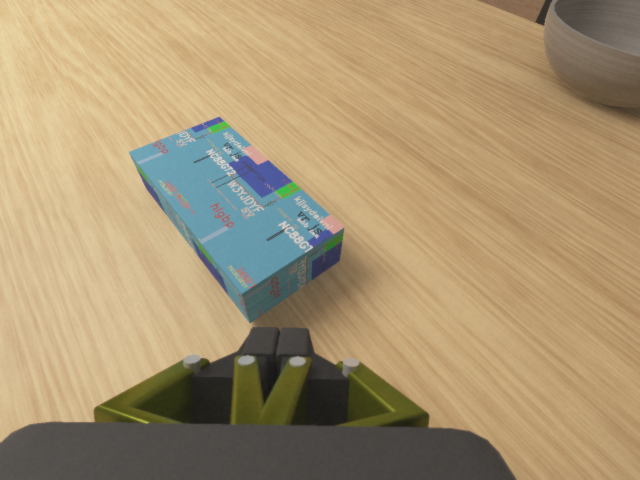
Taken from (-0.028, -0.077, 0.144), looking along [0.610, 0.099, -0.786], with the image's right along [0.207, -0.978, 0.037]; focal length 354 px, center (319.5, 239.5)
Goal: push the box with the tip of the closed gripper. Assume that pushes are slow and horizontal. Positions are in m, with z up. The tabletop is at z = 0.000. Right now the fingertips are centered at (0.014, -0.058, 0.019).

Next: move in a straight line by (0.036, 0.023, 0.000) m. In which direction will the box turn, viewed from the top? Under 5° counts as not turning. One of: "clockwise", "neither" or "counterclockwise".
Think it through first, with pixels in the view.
The push goes from (279, 357) to (250, 262).
In the view, it goes mostly up.
The center of mass is at (232, 205). Projected to the push's height, it's at (230, 197).
The push's line passes through the center of mass.
Pushing up, through the center of mass, slides it with almost no turn.
Answer: neither
